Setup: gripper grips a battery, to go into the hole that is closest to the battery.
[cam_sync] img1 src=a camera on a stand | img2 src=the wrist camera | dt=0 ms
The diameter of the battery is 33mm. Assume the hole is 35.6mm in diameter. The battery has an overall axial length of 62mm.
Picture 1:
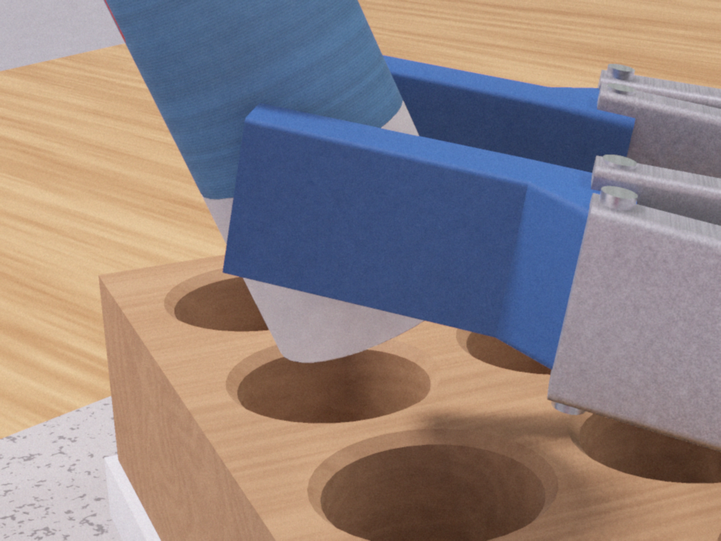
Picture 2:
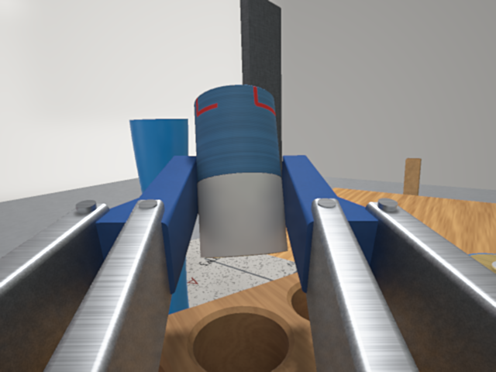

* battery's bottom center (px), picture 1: (378, 306)
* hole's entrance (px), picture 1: (432, 483)
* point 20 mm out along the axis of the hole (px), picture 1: (428, 367)
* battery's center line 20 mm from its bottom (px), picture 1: (323, 192)
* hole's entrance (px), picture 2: (240, 336)
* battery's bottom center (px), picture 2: (244, 254)
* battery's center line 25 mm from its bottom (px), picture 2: (240, 189)
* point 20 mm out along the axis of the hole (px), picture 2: (239, 287)
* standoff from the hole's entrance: 29.1 mm
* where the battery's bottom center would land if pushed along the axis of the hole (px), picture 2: (246, 323)
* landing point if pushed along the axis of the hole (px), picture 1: (385, 475)
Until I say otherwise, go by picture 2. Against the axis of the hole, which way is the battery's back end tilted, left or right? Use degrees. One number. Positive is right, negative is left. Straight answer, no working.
-2
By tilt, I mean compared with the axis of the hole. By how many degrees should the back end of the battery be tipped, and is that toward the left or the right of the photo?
2°, toward the right.
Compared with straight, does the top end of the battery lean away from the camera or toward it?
away
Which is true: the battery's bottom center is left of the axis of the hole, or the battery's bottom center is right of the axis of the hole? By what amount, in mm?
right, 2.4 mm
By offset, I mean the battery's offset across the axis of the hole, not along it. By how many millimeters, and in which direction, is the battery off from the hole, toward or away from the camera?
7.8 mm away from the camera
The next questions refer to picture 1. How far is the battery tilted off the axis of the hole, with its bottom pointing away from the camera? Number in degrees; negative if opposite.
-1
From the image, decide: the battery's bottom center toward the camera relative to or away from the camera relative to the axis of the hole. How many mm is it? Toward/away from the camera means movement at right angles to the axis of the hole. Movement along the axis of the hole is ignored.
away, 3.3 mm
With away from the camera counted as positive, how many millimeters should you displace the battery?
-3.3 mm
